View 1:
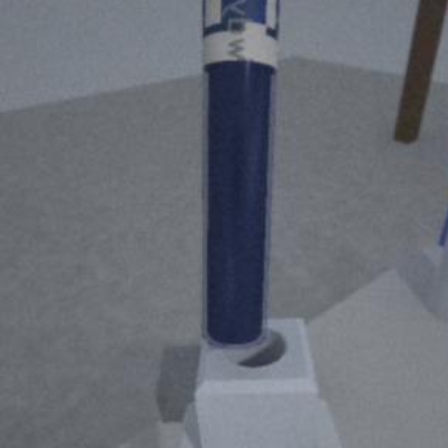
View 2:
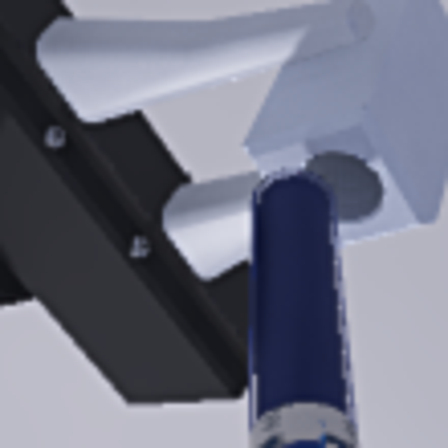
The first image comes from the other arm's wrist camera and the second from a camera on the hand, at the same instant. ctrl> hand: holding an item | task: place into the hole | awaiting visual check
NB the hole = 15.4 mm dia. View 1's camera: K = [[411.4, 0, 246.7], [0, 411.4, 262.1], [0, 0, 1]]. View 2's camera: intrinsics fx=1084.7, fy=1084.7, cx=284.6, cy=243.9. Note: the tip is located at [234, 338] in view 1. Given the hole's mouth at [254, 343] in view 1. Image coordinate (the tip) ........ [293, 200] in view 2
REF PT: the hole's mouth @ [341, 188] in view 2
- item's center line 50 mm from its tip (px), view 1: [239, 106]
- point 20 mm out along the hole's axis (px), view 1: [252, 274]
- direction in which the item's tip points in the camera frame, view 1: [-0.03, 0.98, 0.21]
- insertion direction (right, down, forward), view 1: [0.03, 0.87, 0.48]
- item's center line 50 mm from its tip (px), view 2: [301, 406]
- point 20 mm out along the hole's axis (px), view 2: [313, 263]
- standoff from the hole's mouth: 7 mm
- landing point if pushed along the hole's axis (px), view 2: [302, 177]
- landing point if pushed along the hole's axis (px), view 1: [235, 359]
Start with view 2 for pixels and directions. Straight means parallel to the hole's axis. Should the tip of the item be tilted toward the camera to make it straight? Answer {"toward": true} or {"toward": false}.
{"toward": true}
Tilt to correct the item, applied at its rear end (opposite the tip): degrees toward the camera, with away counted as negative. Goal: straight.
-10°
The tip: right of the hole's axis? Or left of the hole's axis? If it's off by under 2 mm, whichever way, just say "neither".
left
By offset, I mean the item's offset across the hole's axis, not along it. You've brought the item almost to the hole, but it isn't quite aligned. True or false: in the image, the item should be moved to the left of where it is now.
False
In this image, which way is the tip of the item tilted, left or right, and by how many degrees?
Left, 14 degrees
